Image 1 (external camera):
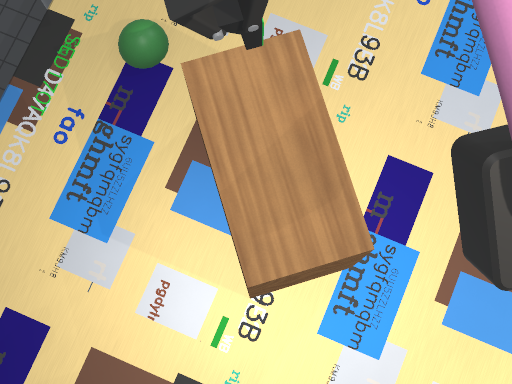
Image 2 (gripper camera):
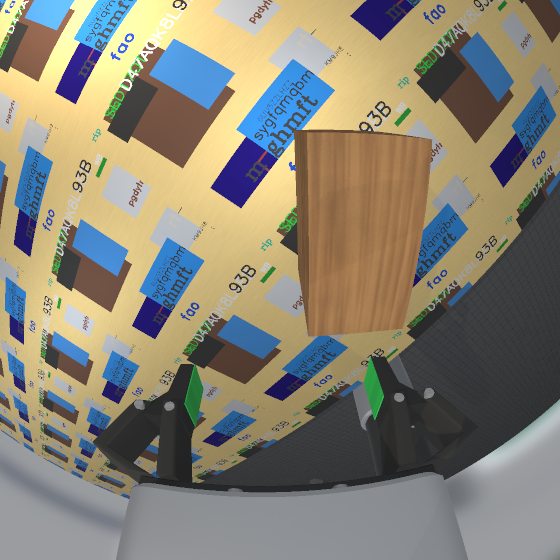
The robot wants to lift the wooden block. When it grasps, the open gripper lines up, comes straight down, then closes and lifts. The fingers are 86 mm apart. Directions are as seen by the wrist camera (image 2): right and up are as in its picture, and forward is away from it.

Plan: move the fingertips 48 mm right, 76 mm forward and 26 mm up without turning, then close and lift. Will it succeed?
Yes

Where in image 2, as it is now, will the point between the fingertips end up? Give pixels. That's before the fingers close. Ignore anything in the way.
(345, 309)

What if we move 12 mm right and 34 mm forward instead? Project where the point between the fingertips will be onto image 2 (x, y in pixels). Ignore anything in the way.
(302, 358)

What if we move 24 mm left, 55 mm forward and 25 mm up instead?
(247, 313)
